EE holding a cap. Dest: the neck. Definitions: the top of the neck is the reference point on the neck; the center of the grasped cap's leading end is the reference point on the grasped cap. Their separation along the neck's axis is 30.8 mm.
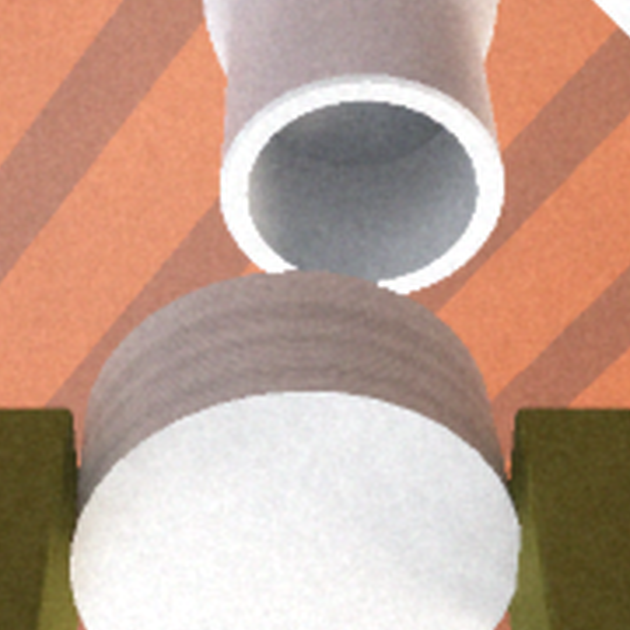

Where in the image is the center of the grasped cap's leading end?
(288, 434)
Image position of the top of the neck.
(362, 195)
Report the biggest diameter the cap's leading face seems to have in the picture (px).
406 px
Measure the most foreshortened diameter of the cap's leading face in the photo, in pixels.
312 px
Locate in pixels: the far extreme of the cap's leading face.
(295, 582)
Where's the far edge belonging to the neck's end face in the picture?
(363, 298)
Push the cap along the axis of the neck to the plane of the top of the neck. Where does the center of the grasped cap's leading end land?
(289, 189)
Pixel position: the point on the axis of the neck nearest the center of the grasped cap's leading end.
(376, 440)
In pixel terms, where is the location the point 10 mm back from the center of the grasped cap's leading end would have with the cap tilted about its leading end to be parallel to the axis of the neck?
(287, 537)
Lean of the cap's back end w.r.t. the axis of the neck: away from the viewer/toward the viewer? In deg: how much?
Toward, 5 degrees
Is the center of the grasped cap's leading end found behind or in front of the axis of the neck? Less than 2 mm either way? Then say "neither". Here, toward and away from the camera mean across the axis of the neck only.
neither
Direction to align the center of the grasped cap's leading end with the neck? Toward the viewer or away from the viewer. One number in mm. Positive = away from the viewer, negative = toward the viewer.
+1
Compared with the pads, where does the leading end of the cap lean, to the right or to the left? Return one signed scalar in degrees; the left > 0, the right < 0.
+3
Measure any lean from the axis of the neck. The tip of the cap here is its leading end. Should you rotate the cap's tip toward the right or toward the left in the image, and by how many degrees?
Toward the right, 3°
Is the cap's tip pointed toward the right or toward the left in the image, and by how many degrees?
Toward the left, 3°
